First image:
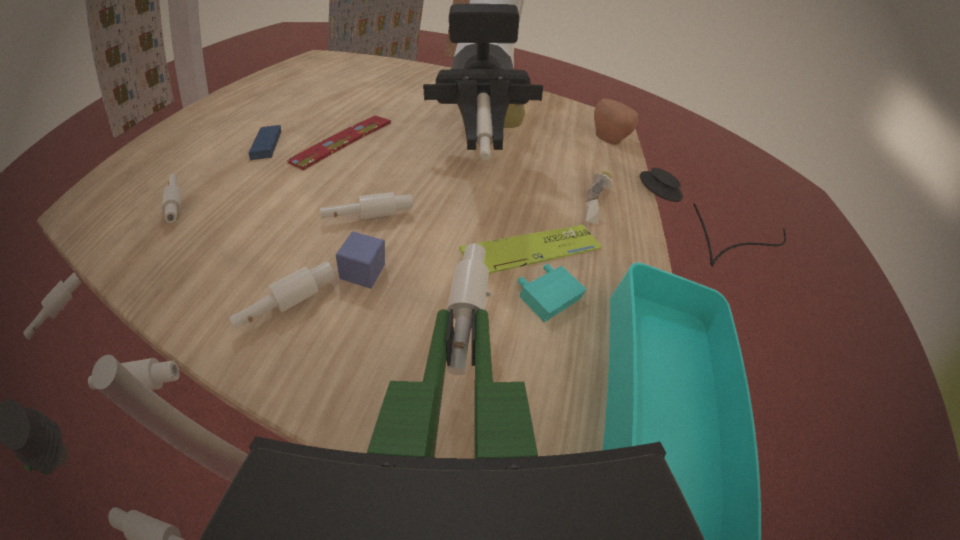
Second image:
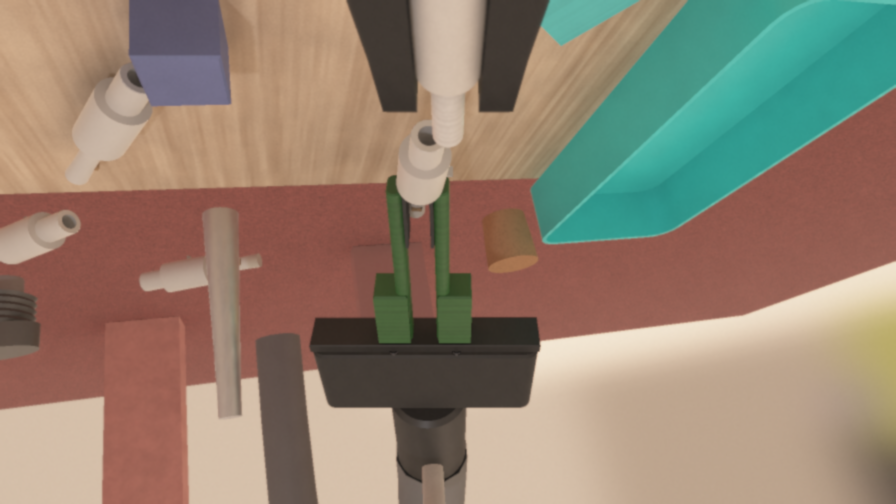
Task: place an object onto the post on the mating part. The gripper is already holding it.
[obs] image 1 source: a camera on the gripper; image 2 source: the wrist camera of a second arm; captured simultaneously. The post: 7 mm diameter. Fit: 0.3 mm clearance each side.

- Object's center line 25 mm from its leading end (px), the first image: [469, 283]
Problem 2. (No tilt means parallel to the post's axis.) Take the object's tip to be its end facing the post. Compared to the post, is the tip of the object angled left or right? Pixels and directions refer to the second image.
Right.
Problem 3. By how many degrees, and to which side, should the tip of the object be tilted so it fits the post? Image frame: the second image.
6° to the left
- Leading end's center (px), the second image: [428, 135]
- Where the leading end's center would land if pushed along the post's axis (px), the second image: [421, 19]
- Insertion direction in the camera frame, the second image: [0.00, -0.31, -0.95]
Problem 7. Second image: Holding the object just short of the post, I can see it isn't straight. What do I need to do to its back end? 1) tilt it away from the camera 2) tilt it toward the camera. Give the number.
2
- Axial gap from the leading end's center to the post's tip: 58 mm
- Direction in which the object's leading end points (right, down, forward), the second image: [0.11, -0.25, -0.96]
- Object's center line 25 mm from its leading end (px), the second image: [423, 164]
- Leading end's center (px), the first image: [475, 250]
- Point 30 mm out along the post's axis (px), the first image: [486, 179]
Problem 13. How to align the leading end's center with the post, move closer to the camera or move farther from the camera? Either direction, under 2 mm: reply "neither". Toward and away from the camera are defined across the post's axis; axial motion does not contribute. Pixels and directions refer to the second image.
Closer
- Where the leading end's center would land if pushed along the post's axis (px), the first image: [475, 195]
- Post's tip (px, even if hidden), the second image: [447, 136]
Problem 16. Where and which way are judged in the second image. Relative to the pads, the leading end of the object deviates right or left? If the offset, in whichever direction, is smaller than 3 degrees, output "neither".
Right
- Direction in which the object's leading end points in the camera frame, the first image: [0.11, -0.77, 0.62]
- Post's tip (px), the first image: [485, 156]
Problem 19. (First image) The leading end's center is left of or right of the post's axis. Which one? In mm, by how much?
7 mm left
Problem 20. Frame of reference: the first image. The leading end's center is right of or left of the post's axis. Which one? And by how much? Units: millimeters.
7 mm left
